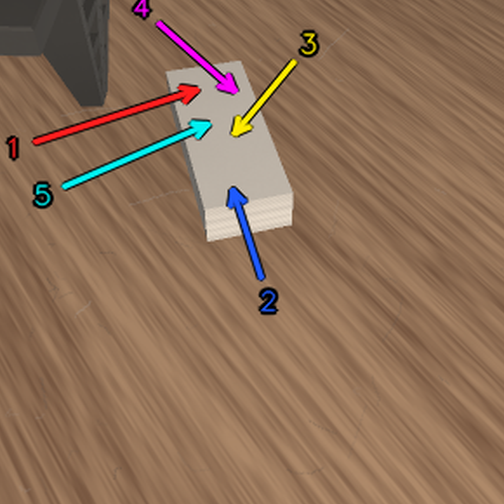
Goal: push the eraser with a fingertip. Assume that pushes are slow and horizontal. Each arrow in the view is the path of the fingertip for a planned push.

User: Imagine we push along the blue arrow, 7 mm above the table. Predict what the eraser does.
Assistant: It slides along with almost no turn.
